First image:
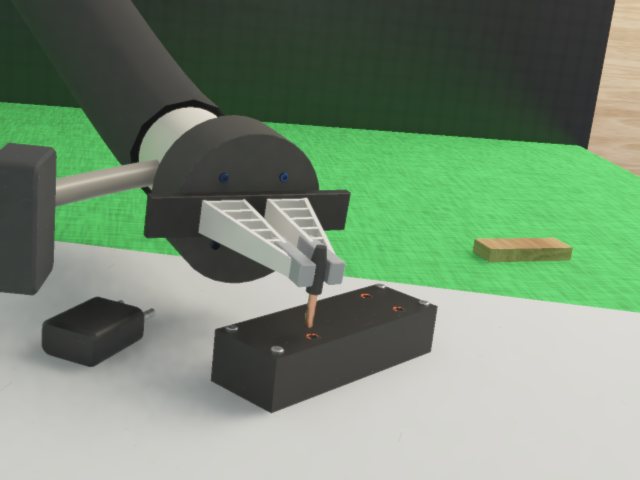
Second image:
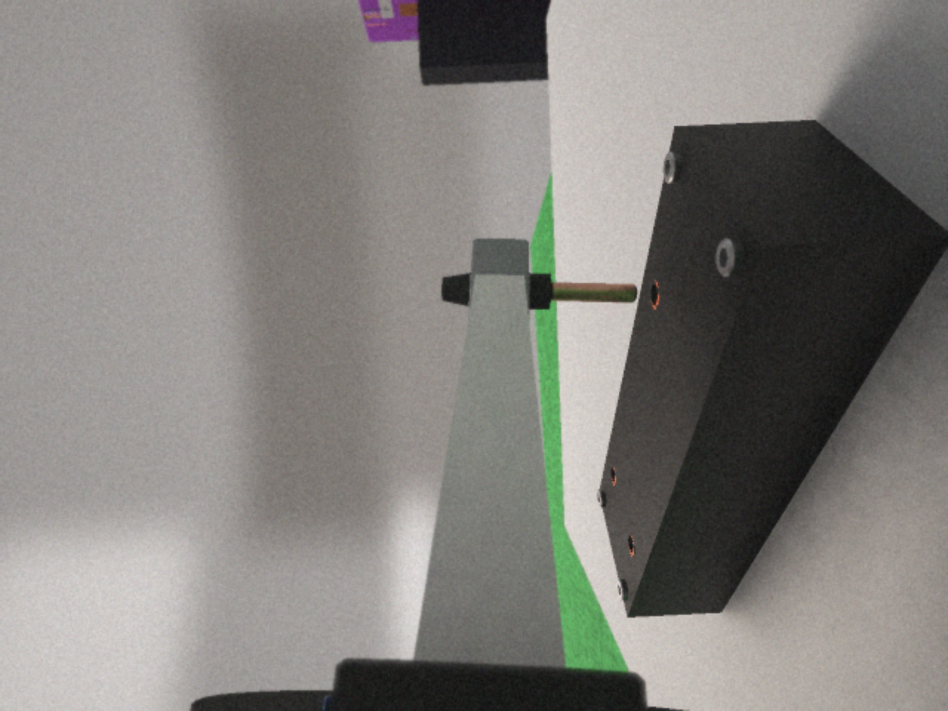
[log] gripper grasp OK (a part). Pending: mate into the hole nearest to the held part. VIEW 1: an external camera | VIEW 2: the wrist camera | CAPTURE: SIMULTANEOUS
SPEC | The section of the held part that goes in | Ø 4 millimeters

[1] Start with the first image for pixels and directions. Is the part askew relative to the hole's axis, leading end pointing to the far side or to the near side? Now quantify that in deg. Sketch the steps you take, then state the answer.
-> Leading end at (307, 326)
30 mm back along its center line: (317, 268)
If it were straight, that would be at (314, 265)
The difference has a component of 1.5 px to the near side
At about 0.68 px/mm, that's 1.5 / 0.68 = 2.2 mm
Its tail end leans asin(2.2 / 30) = 4° that way, so its leading end points to the far side
Answer: far side, 4°
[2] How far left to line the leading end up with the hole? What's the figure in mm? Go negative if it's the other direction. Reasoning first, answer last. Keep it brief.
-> Leading end at (307, 326), hole at (313, 336)
Gap along the axis ≈ 4.9 mm
Pushed straight in, it lands at (306, 336)
Its miss has a component of 6.6 px left
Scale that way ≈ 2.13 px/mm
Offset = 6.6 / 2.13 = 3.1 mm
Answer: -3.1
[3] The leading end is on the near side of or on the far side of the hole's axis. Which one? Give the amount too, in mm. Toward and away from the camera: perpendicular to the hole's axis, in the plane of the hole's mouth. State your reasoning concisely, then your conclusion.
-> The first image: leading end at (307, 326), hole at (313, 336)
The second image: leading end at (635, 293), hole at (654, 294)
Let g be the gap along the axis, d the offset away from the first image's camera, and s the offset to the right in the first image
s ≈ -3.1 mm
In the first image it looks 4.4 mm out along the axis: 0.93 g + 0.38 d = 4.4
In the second image it looks -0.4 mm across the axis (down is positive): 1.0 d + 0.04 s = -0.4
Solving: g = 4.8 mm, d = -0.3 mm
Answer: near side, 0.3 mm
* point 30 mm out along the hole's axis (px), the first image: (320, 276)
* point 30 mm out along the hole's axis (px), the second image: (515, 301)
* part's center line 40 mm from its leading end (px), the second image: (445, 289)
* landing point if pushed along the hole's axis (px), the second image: (658, 292)
